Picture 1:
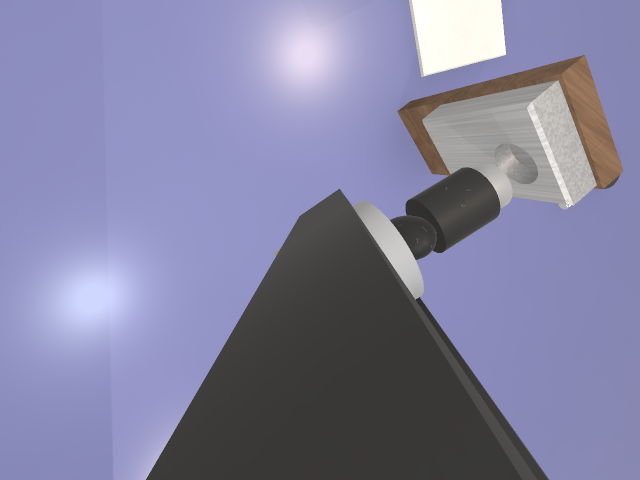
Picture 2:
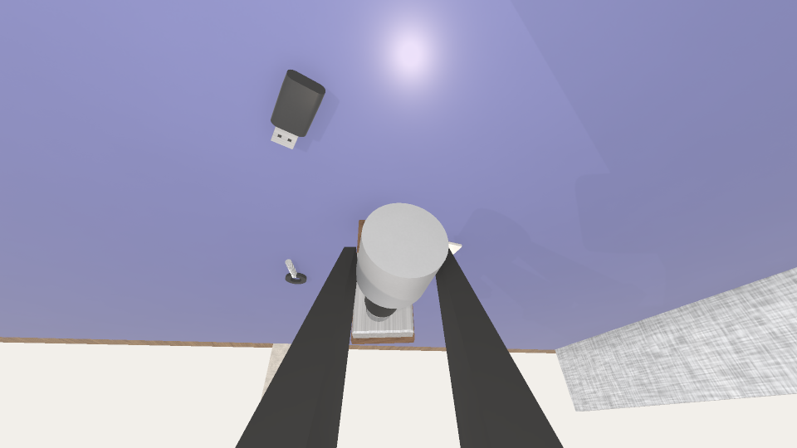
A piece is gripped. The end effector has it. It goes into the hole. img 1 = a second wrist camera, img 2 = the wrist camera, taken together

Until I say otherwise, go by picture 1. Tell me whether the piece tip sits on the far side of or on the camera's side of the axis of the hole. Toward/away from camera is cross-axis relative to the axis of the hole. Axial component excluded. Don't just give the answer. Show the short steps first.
Picture 1: leading end at (493, 183), hole at (515, 164)
Picture 2: leading end at (380, 304), hole at (379, 308)
Let g be the gap along the axis, d the offset away from picture 1's camera, and s the offset downward in picture 1
s ≈ 0.3 mm
In picture 1 it looks 8.2 mm out along the axis: 0.83 g + 0.55 d = 8.2
In picture 2 it looks 2.0 mm out along the axis: 0.33 g + 0.83 d - 0.45 s = 2.0
Solving: g = 11.1 mm, d = -1.8 mm
So: Camera's side
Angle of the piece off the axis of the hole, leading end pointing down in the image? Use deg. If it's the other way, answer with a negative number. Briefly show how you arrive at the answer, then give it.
Leading end at (493, 183)
30 mm back along its center line: (417, 230)
If it were straight, that would be at (423, 242)
The difference has a component of 12.7 px up in the image
At about 3.26 px/mm, that's 12.7 / 3.26 = 3.9 mm
Its back end leans asin(3.9 / 30) = 7° that way, so its leading end points down in the image
So: +7
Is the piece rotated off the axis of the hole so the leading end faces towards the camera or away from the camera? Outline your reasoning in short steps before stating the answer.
If it were straight, the piece would be seen about 60° from end-on
It's seen about 56° from end-on
Its back end leans 60 - 56 = 4° towards the camera, so its leading end points away from the camera
So: Away
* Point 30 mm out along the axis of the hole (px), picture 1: (447, 220)
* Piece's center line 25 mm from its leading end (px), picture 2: (386, 286)
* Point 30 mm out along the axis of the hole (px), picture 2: (378, 288)
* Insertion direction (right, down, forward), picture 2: [-0.05, 0.60, 0.80]
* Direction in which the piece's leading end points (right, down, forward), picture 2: [-0.20, 0.60, 0.78]
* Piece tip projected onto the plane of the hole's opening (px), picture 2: (380, 310)
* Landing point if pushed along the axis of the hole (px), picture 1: (518, 162)
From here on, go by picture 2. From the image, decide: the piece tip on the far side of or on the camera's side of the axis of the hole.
Camera's side
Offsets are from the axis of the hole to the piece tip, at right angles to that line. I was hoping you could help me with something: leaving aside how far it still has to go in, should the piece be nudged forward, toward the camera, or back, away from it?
back
